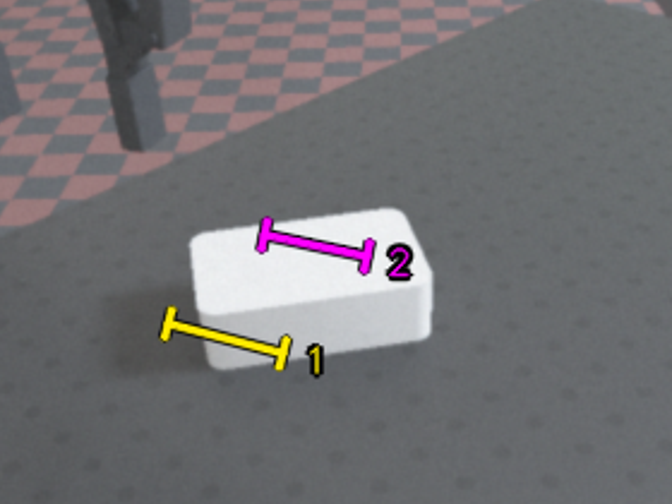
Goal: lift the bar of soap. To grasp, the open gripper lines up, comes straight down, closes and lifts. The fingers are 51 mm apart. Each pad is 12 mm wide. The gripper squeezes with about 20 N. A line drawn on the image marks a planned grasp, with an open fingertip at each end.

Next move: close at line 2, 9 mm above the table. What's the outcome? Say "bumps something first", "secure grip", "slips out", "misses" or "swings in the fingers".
bumps something first
